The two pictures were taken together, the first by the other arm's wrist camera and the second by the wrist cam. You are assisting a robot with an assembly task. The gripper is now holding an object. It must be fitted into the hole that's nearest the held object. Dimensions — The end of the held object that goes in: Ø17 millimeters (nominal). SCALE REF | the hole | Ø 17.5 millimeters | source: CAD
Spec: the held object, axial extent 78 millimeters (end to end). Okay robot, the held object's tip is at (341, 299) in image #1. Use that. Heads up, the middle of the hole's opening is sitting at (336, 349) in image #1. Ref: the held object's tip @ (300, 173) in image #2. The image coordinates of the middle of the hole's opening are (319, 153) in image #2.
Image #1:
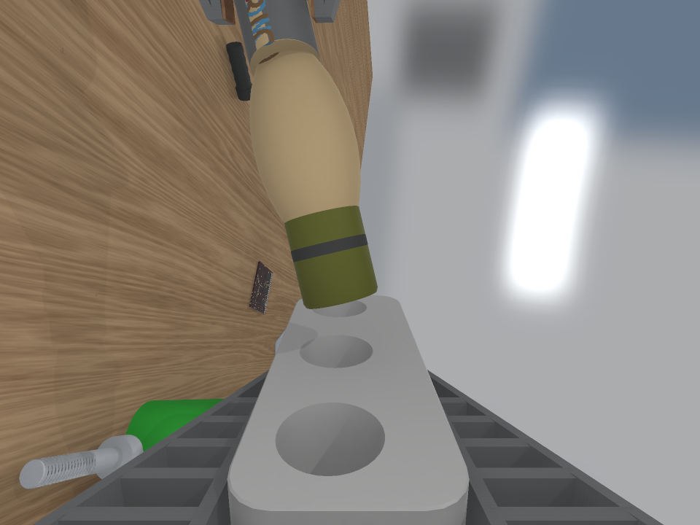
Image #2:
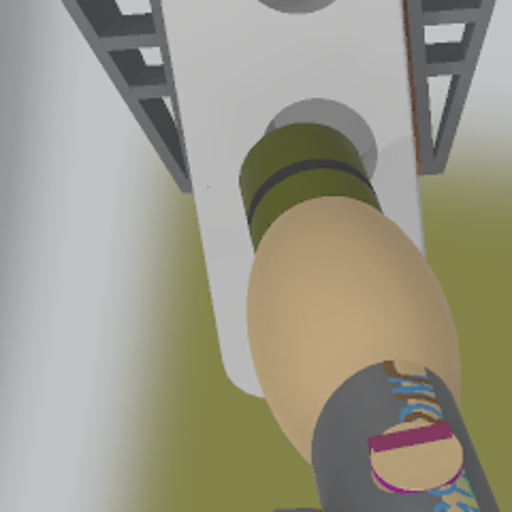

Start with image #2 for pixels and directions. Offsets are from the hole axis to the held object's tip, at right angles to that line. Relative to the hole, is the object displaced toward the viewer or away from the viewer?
Toward the viewer
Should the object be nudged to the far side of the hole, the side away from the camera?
Yes
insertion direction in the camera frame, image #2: [-0.01, -0.39, 0.92]
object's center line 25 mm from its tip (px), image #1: (315, 190)
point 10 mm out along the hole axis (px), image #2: (314, 179)
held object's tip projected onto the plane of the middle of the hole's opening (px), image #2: (308, 140)
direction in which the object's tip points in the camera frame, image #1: [0.23, 0.97, 0.03]
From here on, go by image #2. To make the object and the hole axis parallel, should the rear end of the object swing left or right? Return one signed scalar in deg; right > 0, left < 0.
-16
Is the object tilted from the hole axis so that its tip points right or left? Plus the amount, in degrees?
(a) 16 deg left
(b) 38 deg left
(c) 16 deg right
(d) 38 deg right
a
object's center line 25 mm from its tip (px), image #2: (334, 280)
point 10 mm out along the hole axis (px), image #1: (336, 310)
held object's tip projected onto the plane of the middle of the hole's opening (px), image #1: (341, 354)
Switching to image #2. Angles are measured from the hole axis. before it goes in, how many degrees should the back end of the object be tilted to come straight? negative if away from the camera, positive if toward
+6°
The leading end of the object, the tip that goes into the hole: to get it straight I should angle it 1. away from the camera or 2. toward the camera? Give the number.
1
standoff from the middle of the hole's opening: 13.5 mm
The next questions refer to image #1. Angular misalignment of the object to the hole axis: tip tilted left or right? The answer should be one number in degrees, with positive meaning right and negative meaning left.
13
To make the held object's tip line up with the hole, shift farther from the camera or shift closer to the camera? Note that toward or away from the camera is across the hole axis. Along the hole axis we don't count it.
farther
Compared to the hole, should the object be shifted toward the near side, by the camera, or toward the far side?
Toward the far side, 2.3 mm.
